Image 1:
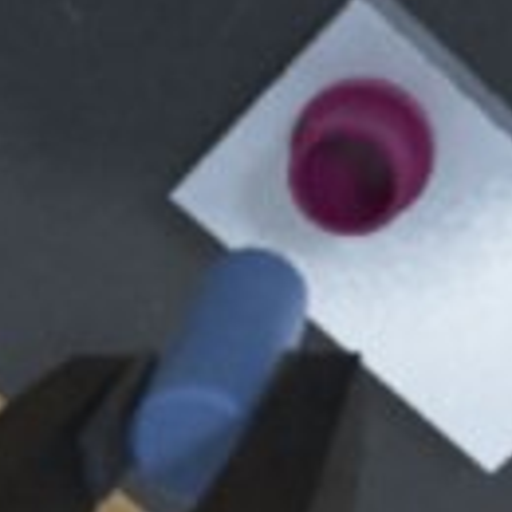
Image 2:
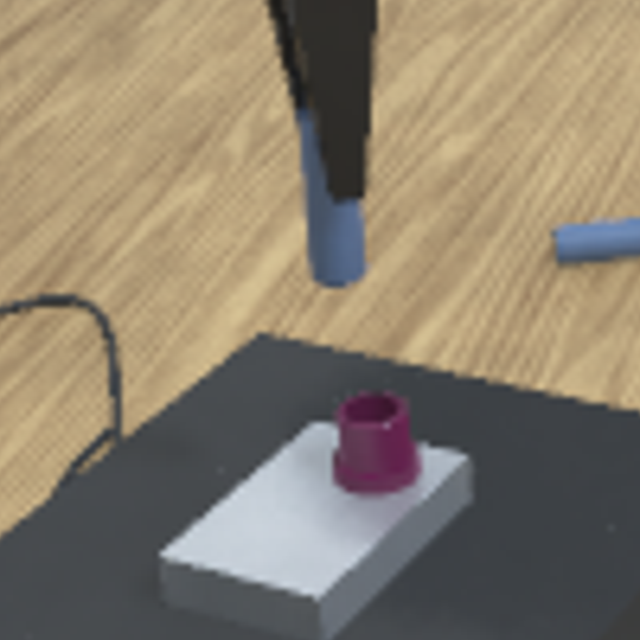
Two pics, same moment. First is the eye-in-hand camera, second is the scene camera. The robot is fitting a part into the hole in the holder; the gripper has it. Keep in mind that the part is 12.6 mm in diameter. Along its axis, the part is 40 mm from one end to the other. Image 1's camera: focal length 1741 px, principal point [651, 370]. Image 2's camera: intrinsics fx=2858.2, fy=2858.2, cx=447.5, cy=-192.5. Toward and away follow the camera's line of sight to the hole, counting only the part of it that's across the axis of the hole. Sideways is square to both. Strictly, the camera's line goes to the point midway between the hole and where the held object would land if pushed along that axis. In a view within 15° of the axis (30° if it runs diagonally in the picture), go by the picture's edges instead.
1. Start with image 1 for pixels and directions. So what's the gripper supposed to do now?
Swing the part's back end 3.0° left and 2.5° to the far side, pivoting on its tip. Shift the part 3.0 mm right and 6.0 mm to the near side. Then slide it straight in.

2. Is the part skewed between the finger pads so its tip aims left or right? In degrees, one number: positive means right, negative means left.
-3.9
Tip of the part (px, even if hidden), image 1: [256, 294]
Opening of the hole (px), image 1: [346, 181]
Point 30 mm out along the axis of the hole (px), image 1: [303, 264]
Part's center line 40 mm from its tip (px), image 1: [193, 448]
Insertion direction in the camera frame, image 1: [0.01, -0.42, 0.91]
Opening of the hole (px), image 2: [371, 409]
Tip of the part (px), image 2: [338, 275]
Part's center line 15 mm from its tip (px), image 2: [334, 214]
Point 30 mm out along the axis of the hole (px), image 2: [360, 286]
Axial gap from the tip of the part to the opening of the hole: 30.7 mm
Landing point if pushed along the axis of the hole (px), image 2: [350, 400]
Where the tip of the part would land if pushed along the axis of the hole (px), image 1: [306, 207]

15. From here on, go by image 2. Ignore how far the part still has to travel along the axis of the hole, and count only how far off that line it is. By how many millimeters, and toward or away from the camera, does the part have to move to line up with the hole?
4.9 mm toward the camera.

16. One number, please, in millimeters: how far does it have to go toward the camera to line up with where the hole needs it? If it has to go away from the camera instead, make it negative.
+4.9 mm

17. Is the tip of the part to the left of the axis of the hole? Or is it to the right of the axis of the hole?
Left

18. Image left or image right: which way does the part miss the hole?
Image left

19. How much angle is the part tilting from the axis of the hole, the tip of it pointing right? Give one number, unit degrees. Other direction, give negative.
-1.3
